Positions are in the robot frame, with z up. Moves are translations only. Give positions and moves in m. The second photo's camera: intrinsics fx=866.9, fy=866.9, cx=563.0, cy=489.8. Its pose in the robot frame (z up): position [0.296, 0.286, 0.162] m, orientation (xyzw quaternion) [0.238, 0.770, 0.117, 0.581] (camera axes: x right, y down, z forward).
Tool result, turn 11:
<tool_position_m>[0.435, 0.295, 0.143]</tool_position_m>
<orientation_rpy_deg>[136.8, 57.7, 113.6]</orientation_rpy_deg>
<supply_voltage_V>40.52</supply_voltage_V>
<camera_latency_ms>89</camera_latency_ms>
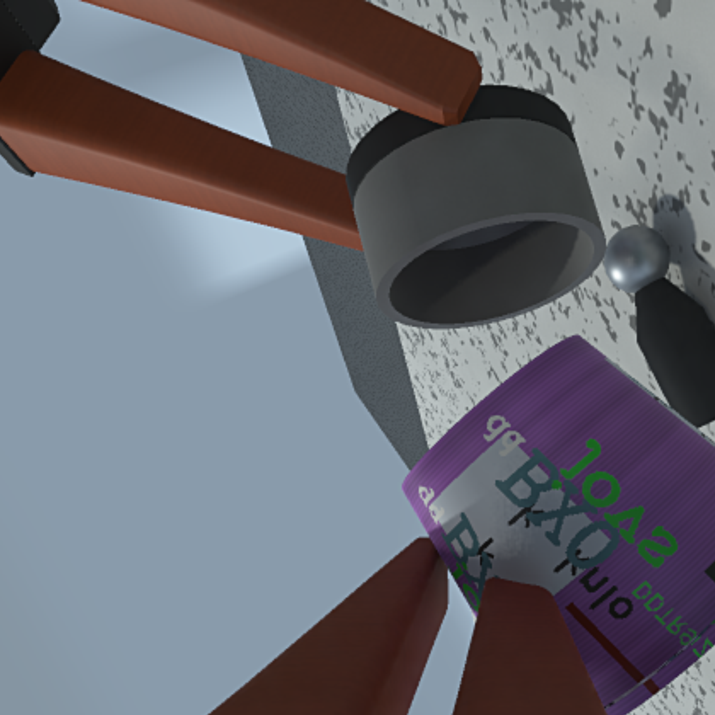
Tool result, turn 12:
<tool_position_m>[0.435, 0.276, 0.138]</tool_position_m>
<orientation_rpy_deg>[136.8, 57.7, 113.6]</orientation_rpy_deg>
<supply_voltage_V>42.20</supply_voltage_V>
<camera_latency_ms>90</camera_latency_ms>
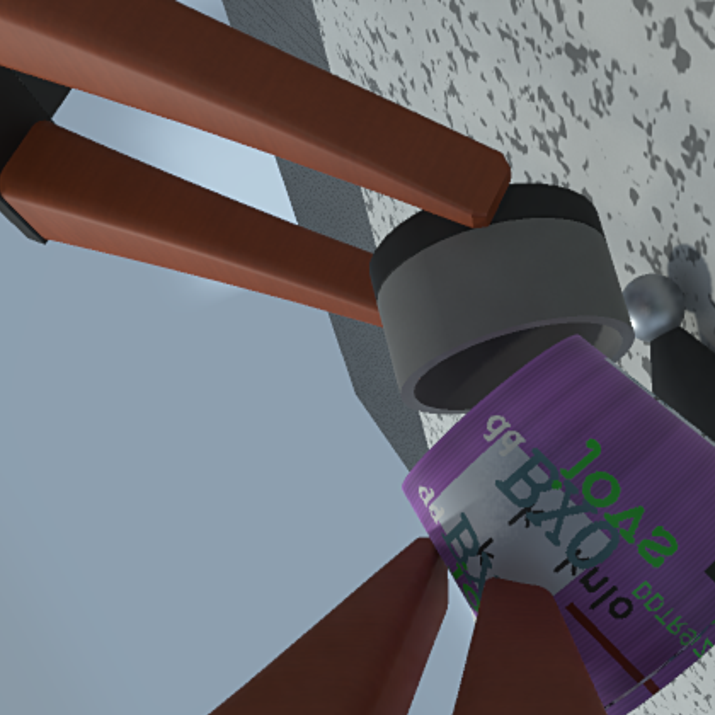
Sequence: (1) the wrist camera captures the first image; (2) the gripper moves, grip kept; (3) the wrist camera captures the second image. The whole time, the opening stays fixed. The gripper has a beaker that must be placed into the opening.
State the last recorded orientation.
[136.8, 57.7, 113.6]
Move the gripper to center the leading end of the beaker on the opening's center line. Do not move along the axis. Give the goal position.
[0.459, 0.279, 0.126]
